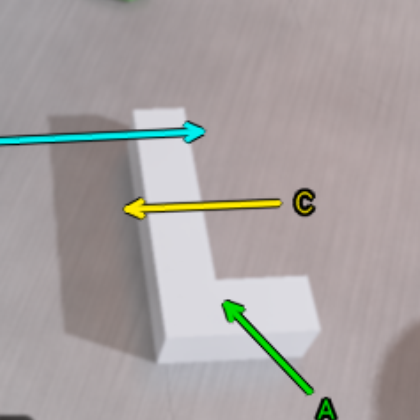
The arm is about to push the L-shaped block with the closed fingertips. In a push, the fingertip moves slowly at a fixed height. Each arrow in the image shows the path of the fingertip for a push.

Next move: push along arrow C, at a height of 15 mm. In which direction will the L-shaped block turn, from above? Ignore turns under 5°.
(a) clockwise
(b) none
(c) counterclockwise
c
